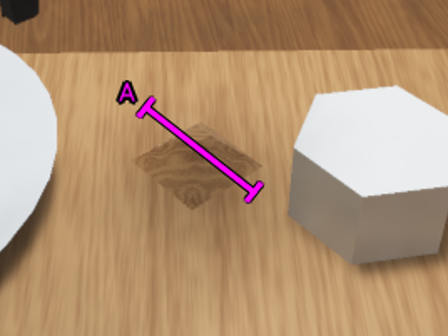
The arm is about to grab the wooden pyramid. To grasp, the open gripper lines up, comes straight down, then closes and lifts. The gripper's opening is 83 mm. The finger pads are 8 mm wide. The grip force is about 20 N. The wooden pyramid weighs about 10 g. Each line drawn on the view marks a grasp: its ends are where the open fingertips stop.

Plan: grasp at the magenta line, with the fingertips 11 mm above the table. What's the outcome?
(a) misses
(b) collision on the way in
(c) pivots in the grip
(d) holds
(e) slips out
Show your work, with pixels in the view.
Open fingertips: [145, 107] and [253, 192]
Way in: clear.
The fingers overlap it by 8 mm from their tips.
They meet a corner or a slope.
That's too steep for friction to hold.
Answer: e
